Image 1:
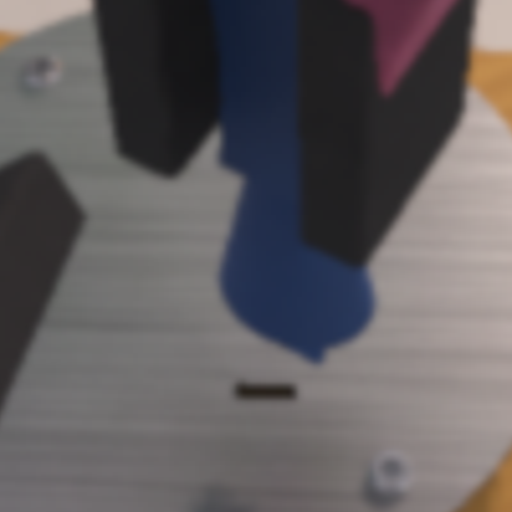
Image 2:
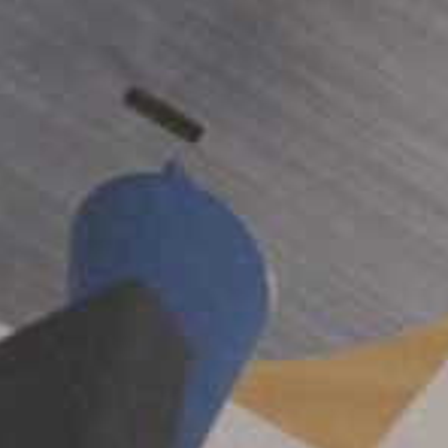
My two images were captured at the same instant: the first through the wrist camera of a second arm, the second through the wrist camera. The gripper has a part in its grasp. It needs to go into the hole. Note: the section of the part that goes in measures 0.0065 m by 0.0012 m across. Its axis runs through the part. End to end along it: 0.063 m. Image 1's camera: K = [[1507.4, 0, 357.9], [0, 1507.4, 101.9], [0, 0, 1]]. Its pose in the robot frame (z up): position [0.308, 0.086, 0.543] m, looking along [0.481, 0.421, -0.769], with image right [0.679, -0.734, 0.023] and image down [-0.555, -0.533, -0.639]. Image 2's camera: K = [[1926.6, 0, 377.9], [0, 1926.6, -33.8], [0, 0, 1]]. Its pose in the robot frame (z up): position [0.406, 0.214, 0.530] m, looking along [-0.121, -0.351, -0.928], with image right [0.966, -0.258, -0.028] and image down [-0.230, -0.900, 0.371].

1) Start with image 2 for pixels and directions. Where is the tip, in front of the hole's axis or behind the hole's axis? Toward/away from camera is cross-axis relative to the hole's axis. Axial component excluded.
behind
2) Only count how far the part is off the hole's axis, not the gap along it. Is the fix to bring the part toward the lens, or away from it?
Toward the lens, 1.1 mm.
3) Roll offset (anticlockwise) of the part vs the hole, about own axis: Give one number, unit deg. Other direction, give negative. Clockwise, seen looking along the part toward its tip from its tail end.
-29
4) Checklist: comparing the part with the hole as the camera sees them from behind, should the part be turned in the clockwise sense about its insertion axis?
No
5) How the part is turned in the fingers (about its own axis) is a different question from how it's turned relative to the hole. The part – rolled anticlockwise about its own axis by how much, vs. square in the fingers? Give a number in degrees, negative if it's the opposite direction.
-2
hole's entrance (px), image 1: (265, 391)
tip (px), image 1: (297, 350)
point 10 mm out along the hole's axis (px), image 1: (263, 347)
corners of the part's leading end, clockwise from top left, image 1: (276, 333), (325, 359), (319, 367), (270, 341)
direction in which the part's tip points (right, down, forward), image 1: [-0.02, 0.64, 0.77]
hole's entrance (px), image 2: (163, 114)
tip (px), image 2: (190, 191)
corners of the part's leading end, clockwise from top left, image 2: (163, 161), (176, 156), (216, 221), (203, 226)
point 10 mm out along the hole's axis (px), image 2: (147, 170)
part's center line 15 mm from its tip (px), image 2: (165, 290)
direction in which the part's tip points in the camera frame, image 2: [0.03, -0.37, 0.93]
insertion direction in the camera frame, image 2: [0.03, -0.37, 0.93]
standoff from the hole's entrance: 9.5 mm
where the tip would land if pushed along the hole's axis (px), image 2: (203, 137)
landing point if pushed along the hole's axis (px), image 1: (298, 391)
